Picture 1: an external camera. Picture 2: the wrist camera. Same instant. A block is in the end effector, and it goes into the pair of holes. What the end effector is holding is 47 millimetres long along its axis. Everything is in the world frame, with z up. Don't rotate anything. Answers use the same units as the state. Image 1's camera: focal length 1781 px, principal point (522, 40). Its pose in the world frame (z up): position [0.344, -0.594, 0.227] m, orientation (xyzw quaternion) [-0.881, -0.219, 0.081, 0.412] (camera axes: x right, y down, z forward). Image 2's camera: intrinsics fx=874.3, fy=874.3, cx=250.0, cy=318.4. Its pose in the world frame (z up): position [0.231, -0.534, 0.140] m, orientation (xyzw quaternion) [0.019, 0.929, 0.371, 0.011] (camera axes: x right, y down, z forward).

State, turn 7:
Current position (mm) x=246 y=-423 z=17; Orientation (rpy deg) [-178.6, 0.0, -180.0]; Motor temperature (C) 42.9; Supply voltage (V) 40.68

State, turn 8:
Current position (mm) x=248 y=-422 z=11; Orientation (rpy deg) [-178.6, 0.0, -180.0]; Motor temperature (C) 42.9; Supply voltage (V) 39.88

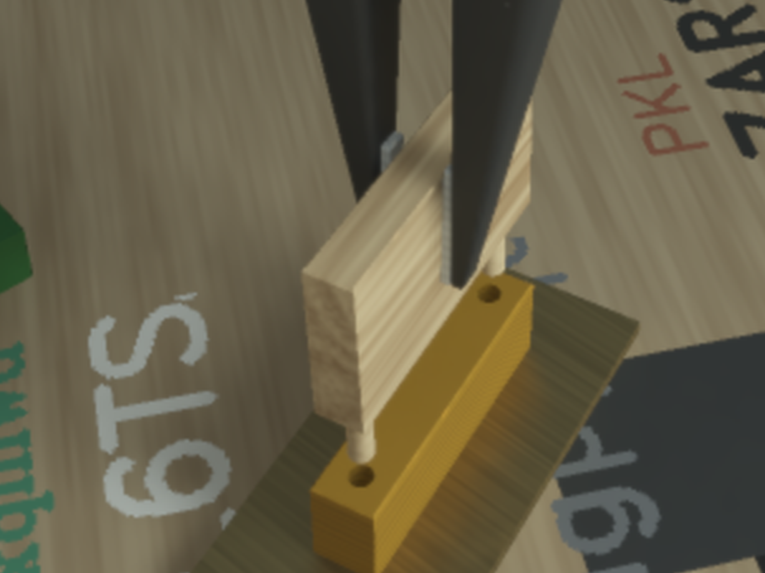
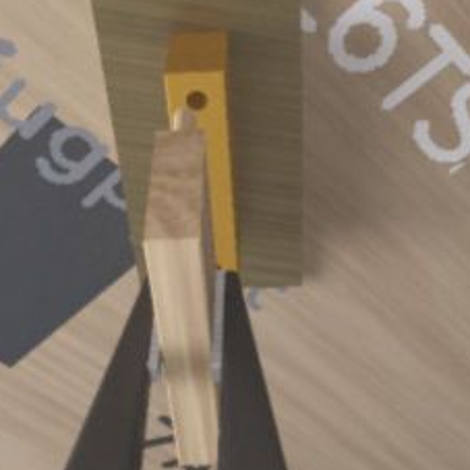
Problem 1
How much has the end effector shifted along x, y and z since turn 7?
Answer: x=2 y=1 z=-6
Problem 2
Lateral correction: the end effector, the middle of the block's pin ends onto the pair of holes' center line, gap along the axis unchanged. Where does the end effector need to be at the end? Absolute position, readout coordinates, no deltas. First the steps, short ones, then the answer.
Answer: Now at x=248 y=-422 z=11
Move by x=-2 y=2 z=0
x: 248 - 2 = 246
y: -422 + 2 = -420
z: 11 + 0 = 11
=> x=246 y=-420 z=11
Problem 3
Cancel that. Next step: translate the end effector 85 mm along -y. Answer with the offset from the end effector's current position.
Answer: x=0 y=-85 z=0
